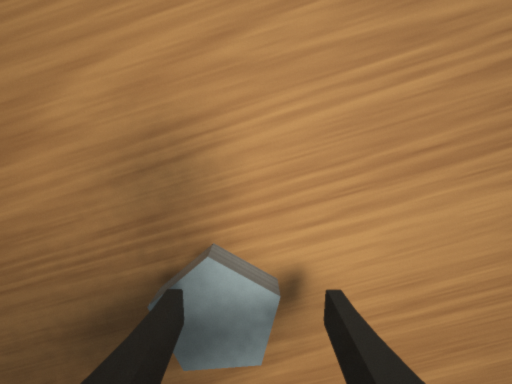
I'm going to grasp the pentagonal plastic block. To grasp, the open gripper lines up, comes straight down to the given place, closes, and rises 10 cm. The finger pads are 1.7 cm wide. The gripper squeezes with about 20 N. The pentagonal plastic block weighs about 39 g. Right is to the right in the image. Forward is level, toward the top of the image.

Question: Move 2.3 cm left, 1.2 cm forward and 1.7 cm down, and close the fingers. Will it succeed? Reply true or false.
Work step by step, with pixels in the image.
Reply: Open fingertips: (145, 259) and (268, 260)
Their height above the table: 1.0 cm
Way in: clear.
The fingers overlap it by 0.6 cm from their tips.
They only catch its edge, so the first finger pushes it aside.
Answer: false

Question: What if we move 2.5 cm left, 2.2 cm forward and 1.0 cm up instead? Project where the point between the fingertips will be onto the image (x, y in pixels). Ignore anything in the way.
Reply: (186, 269)

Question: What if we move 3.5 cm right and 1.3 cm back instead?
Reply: (333, 332)

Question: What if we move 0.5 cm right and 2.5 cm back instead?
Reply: (264, 355)
